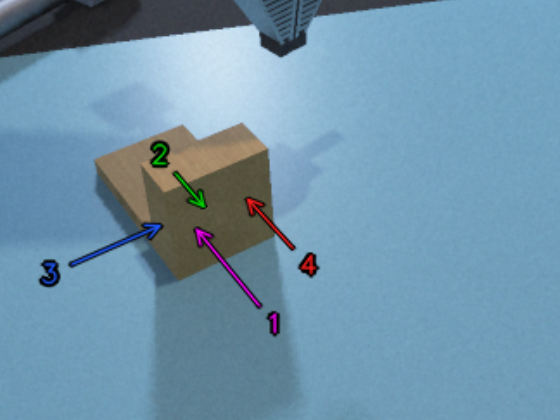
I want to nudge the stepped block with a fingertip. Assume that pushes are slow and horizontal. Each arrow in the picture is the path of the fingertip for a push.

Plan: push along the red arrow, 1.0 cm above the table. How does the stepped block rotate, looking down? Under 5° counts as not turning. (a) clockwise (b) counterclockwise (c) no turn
b
